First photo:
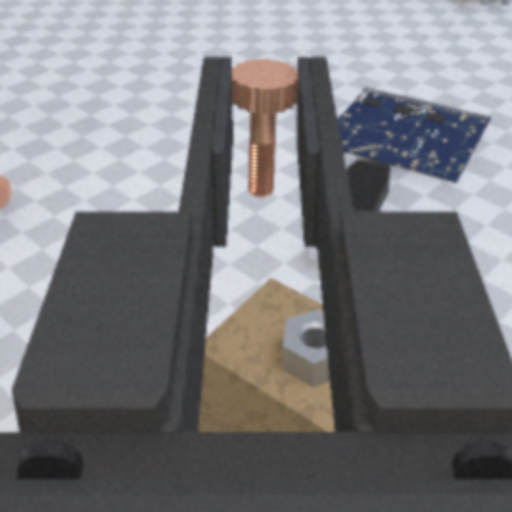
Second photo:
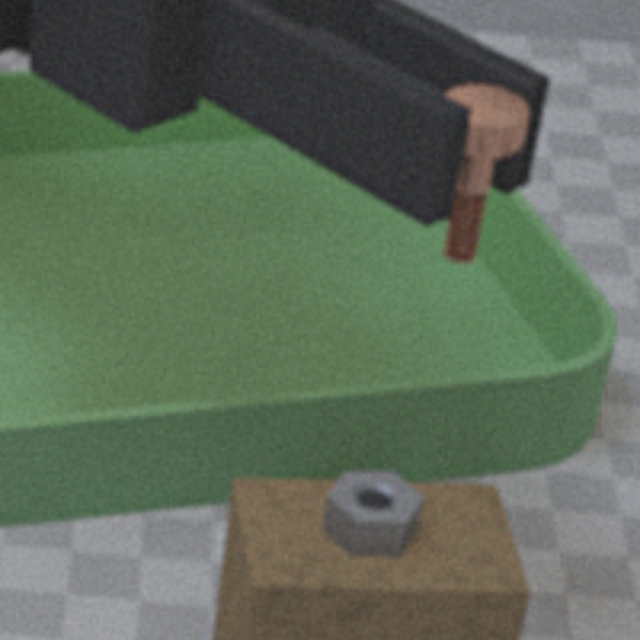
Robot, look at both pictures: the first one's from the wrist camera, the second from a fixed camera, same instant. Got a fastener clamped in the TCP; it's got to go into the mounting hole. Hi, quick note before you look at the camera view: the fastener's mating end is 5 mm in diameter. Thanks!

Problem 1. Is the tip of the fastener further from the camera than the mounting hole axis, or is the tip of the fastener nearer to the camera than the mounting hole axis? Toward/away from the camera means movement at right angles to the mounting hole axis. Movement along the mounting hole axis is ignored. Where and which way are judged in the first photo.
nearer

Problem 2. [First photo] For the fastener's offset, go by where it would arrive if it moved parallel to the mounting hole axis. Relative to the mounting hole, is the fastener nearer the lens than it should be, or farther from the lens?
Nearer

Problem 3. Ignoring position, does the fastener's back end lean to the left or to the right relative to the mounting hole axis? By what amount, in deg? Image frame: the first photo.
2° right

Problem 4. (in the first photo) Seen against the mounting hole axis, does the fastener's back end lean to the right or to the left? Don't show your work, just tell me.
right

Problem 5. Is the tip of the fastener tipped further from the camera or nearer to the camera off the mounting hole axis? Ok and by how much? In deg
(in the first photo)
0°
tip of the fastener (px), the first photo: (260, 190)
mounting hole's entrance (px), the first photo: (315, 335)
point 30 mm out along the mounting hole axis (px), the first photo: (320, 217)
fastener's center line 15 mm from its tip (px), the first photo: (263, 120)
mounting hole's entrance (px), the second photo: (375, 496)
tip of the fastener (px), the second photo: (459, 255)
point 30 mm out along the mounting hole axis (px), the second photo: (405, 328)
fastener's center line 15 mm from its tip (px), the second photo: (475, 164)
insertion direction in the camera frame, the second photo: [-0.05, 0.78, 0.62]
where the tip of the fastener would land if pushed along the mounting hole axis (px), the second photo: (419, 466)
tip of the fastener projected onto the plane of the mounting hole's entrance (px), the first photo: (261, 341)
